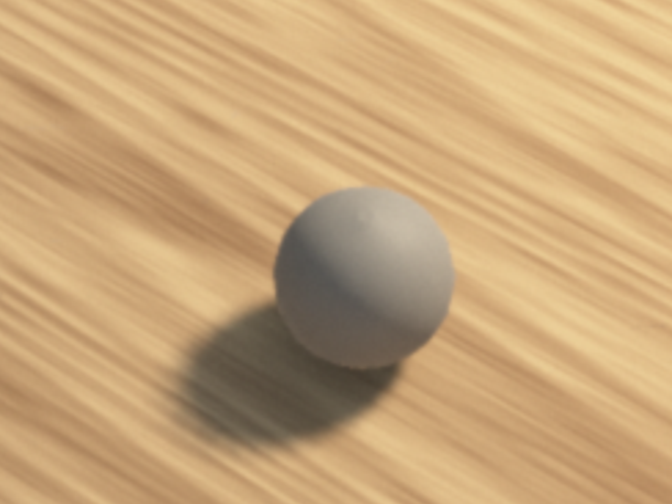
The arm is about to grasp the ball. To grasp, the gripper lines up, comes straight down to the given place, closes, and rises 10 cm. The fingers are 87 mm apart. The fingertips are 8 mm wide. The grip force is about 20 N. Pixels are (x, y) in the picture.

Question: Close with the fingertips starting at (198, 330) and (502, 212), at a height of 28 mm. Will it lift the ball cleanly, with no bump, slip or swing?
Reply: Yes.
